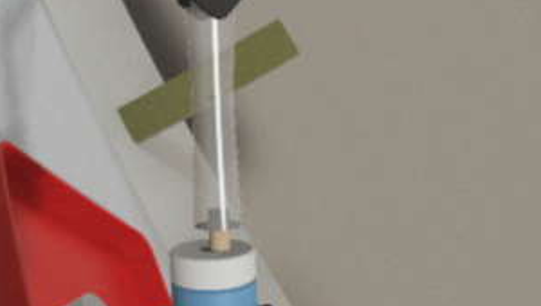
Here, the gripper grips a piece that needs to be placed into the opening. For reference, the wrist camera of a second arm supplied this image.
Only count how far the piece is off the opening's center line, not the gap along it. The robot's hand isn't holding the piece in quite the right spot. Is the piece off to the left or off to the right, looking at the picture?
It's off to the right.
